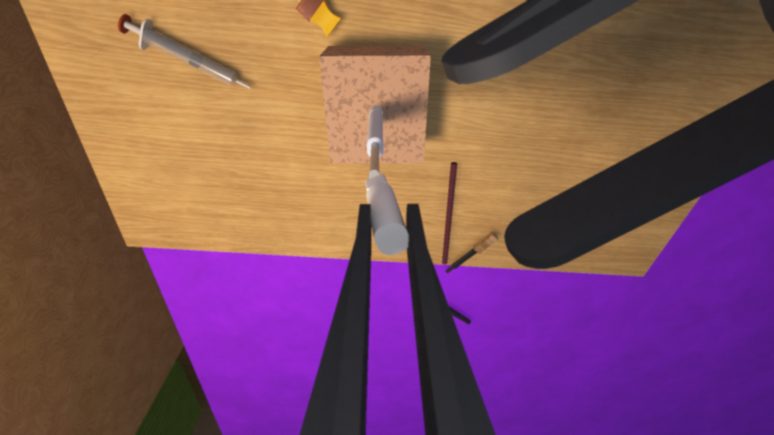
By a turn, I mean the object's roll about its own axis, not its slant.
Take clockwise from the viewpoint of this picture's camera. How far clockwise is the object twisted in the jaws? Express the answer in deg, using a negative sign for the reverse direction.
-19
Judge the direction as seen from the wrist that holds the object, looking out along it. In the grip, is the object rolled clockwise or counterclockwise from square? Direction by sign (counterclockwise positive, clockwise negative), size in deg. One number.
19
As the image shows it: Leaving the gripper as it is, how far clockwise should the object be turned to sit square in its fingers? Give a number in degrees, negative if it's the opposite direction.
19
